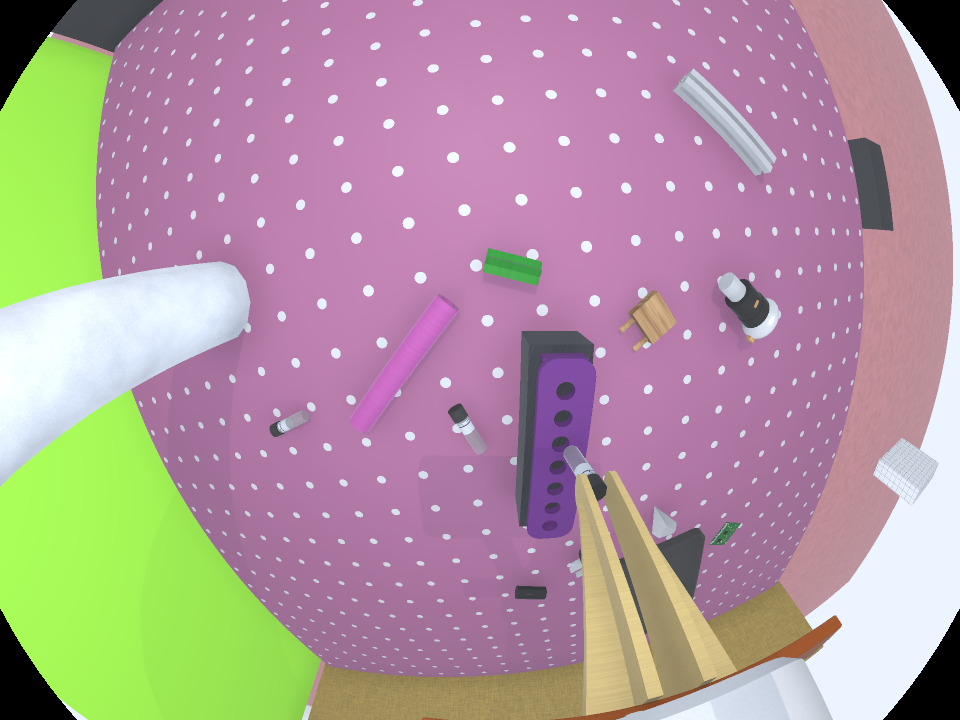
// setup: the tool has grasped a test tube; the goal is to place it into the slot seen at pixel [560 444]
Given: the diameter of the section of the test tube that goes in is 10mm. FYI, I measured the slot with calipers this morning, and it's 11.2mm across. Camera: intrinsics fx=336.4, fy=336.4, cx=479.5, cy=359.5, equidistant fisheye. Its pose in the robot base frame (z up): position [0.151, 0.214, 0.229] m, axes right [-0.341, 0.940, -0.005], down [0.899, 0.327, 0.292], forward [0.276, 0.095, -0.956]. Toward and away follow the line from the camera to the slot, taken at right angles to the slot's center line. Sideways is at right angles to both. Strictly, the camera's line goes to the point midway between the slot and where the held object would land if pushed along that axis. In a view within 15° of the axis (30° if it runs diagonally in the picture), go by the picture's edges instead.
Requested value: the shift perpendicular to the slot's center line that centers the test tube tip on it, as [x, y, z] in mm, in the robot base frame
[-2.1, -7.4, 0.0]
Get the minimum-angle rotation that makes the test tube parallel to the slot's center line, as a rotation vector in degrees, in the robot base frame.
[6, 2, 0]
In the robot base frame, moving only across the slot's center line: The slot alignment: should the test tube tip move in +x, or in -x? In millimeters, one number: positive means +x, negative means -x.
-2.1
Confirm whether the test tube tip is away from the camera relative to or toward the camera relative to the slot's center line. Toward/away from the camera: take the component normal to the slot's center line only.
Away
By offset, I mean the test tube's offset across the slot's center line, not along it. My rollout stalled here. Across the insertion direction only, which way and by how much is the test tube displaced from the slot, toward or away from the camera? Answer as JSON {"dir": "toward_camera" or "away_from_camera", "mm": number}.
{"dir": "away_from_camera", "mm": 6.7}
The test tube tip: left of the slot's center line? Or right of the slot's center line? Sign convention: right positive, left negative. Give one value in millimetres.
3.7
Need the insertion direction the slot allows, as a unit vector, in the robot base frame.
[0.00, 0.00, -1.00]
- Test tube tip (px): [570, 451]
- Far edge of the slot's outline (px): [563, 451]
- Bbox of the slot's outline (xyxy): [551, 436, 569, 451]
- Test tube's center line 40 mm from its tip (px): [596, 491]
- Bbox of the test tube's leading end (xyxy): [563, 445, 577, 457]
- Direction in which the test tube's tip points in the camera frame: [-0.12, -0.29, 0.95]
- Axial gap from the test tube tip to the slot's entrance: 2.1 mm
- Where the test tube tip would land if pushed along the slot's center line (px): [569, 450]
